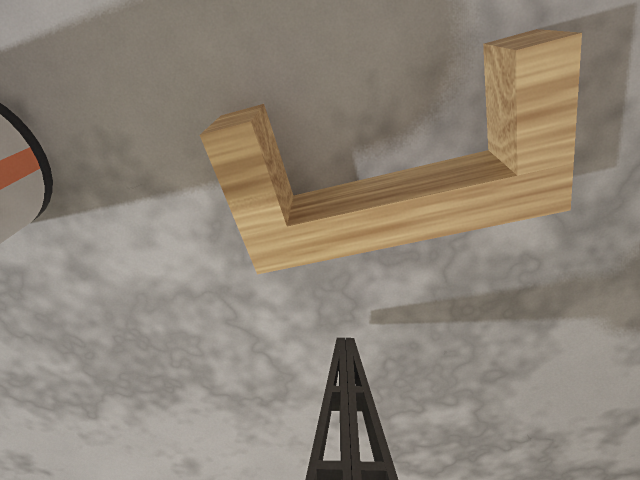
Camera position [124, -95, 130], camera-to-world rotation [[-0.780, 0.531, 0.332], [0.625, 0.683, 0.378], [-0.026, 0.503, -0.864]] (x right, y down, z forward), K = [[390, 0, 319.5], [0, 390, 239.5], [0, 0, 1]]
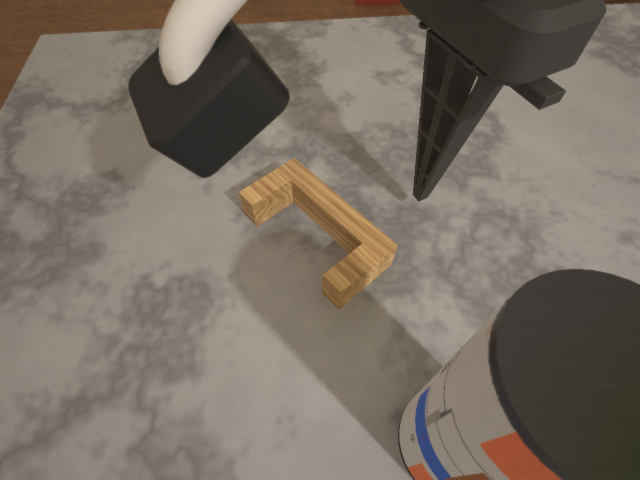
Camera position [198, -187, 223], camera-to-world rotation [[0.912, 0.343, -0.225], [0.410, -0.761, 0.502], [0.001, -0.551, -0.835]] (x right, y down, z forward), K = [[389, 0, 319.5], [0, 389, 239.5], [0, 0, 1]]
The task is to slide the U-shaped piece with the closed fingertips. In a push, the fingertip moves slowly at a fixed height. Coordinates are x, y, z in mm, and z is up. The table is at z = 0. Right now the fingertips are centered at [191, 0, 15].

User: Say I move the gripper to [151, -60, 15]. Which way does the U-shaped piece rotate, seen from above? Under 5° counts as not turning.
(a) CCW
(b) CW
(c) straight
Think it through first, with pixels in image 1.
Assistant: The push goes from [345, 344] to [331, 177].
In image 1, it goes mostly up.
The center of mass is at [390, 180].
The push's line passes left of the center of mass.
Pushing up, left of the center of mass, turns it clockwise.
Answer: b
